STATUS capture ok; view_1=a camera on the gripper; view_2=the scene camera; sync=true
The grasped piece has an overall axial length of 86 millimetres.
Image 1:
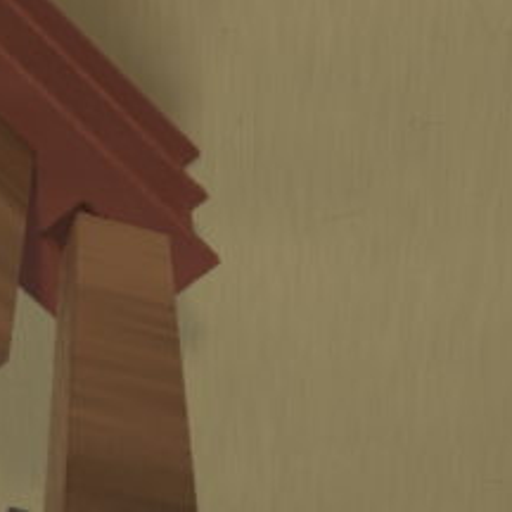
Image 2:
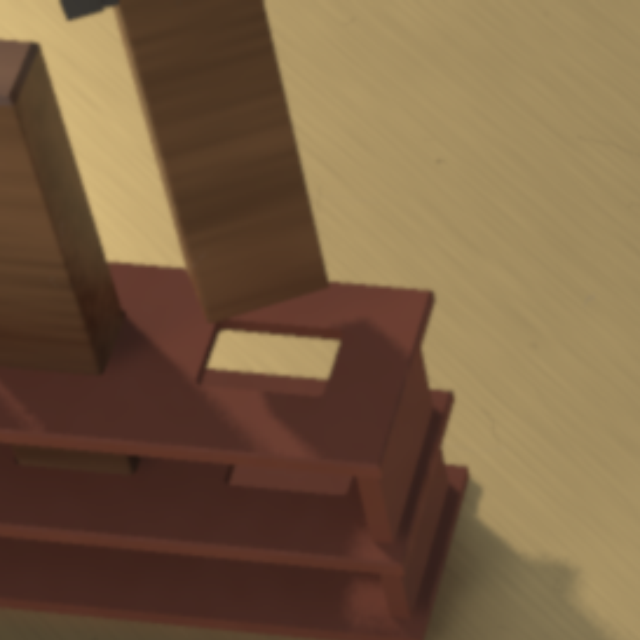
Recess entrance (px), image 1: x=93, y=246
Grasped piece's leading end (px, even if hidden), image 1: x=114, y=246
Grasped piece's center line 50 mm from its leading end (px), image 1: x=118, y=504
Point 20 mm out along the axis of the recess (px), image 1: x=92, y=324
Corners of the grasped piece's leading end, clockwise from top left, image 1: x=80, y=212, x=164, y=234, x=146, y=279, x=64, y=258
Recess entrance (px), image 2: x=269, y=357
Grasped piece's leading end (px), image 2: x=259, y=281
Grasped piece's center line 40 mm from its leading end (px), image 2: x=201, y=56
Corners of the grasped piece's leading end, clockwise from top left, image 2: x=192, y=273, x=304, y=239, x=325, y=289, x=212, y=324
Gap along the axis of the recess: 7 mm
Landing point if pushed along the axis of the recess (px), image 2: x=268, y=319
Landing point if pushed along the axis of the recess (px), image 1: x=113, y=220

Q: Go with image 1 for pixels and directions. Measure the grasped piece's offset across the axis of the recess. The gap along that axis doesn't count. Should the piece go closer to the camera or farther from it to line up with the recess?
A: Farther

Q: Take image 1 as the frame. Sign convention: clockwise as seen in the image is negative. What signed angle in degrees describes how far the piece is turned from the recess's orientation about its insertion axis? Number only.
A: 30

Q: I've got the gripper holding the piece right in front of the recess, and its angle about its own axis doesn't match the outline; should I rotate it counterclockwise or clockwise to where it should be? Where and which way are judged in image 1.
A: Rotate it 30° clockwise.

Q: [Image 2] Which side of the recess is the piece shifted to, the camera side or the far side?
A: The far side, 7 mm.

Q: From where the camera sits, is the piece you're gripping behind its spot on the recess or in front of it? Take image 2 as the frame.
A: Behind
